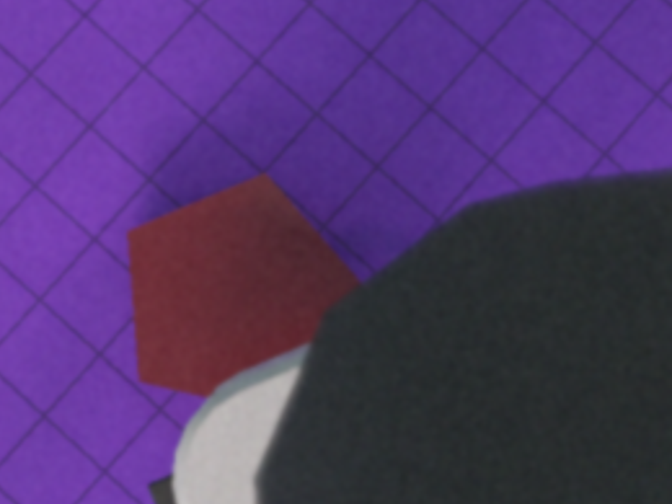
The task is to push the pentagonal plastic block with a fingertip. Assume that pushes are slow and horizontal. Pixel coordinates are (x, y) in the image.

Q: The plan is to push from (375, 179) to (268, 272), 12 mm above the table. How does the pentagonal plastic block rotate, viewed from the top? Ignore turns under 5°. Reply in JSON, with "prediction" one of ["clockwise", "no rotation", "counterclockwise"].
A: {"prediction": "no rotation"}
